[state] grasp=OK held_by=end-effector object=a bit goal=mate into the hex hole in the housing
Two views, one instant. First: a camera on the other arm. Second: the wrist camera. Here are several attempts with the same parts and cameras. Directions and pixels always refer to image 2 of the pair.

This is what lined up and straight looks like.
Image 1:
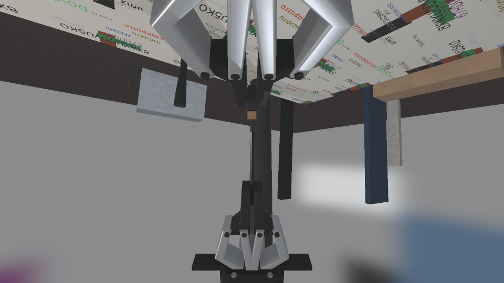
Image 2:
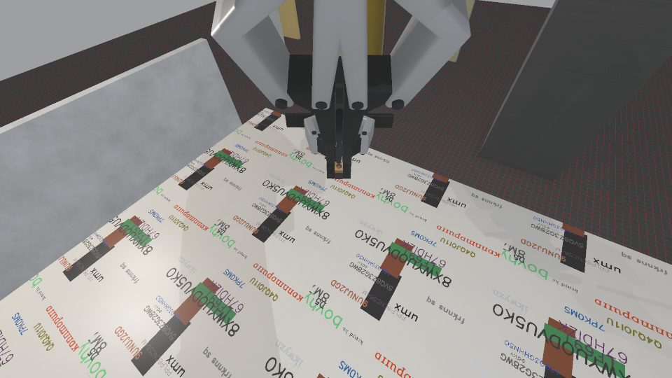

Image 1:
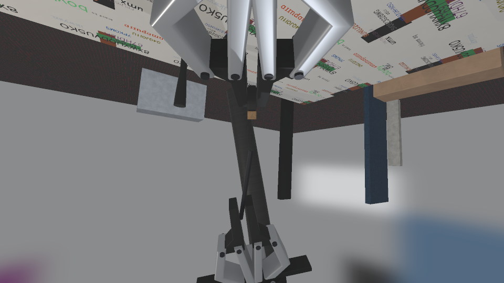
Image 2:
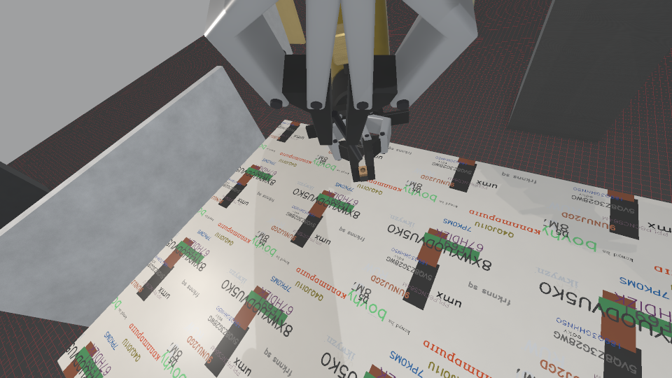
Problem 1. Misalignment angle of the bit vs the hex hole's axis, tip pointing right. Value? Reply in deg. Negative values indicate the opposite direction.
8.1
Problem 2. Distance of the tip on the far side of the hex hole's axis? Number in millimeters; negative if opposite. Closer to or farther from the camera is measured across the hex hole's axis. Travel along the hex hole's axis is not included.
1.1
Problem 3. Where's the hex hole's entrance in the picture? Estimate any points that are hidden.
(362, 170)
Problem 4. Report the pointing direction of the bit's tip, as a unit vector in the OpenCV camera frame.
[0.28, 0.21, 0.94]
